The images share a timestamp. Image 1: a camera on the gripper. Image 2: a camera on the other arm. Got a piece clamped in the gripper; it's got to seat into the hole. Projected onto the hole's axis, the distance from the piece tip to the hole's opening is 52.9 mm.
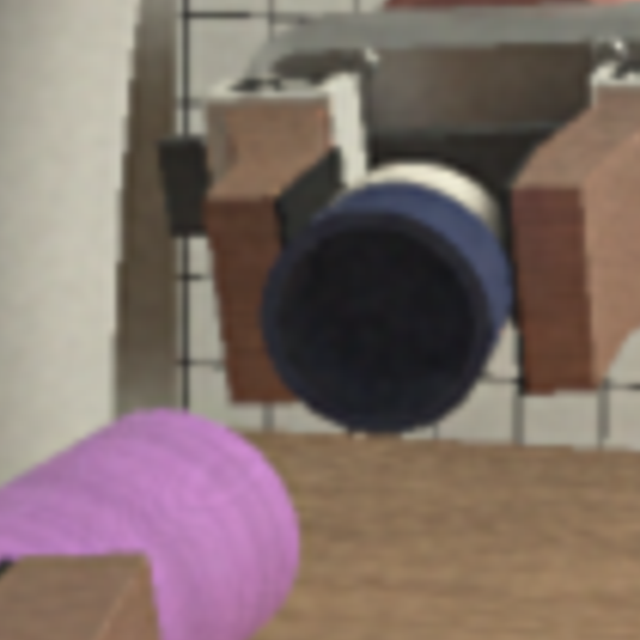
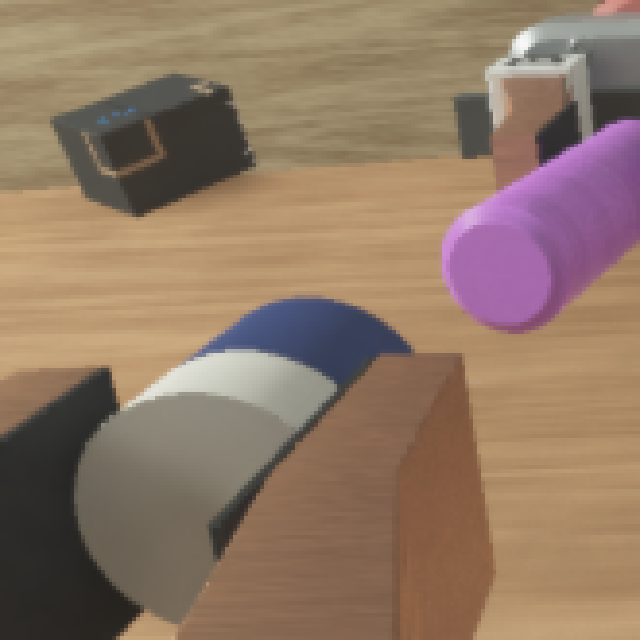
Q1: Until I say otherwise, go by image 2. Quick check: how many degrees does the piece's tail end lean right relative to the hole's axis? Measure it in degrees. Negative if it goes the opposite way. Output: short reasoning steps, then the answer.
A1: Leading end at [499, 274]
50 mm back along its center line: [618, 186]
If it were straight, that would be at [567, 191]
The difference has a component of 51.6 px right
At about 5.8 px/mm, that's 51.6 / 5.8 = 8.9 mm
Its tail end leans asin(8.9 / 50) = 10° that way, so its leading end points left
Answer: +10
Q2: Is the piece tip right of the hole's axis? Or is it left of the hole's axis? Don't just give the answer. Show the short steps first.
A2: Leading end at [499, 274], hole at [322, 404]
Gap along the axis ≈ 52.9 mm
Pushed straight in, it lands at [376, 422]
Its miss has a component of 50.8 px right
Scale that way ≈ 9.85 px/mm
Offset = 50.8 / 9.85 = 5.2 mm
Answer: Right
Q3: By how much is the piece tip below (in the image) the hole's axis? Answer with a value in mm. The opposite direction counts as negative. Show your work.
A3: Leading end at [499, 274], hole at [322, 404]
Gap along the axis ≈ 52.9 mm
Pushed straight in, it lands at [376, 422]
Its miss has a component of 18.8 px down in the image
Scale that way ≈ 9.16 px/mm
Offset = 18.8 / 9.16 = 2.1 mm
Answer: +2.1
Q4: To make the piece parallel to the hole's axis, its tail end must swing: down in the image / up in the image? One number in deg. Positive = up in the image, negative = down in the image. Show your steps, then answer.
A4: Leading end at [499, 274]
50 mm back along its center line: [618, 186]
If it were straight, that would be at [567, 191]
The difference has a component of 5.9 px up in the image
At about 5.71 px/mm, that's 5.9 / 5.71 = 1.0 mm
Its tail end leans asin(1.0 / 50) = 1° that way, so its leading end points down in the image
Answer: -1
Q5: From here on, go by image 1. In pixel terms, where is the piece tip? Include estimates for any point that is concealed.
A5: [191, 522]
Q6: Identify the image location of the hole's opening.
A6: [376, 324]
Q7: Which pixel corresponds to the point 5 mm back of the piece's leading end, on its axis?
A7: [161, 543]
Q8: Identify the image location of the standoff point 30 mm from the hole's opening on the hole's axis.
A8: [315, 408]
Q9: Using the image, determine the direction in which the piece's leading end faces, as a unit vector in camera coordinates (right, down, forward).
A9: [0.17, -0.34, 0.92]
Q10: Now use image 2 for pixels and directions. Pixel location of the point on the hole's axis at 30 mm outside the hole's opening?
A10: [410, 311]
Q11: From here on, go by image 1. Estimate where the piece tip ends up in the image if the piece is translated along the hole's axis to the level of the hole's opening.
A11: [327, 348]
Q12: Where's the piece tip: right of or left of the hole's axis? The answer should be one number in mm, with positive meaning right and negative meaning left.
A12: -5.0
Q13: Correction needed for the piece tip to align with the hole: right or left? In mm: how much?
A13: Right, 5.0 mm
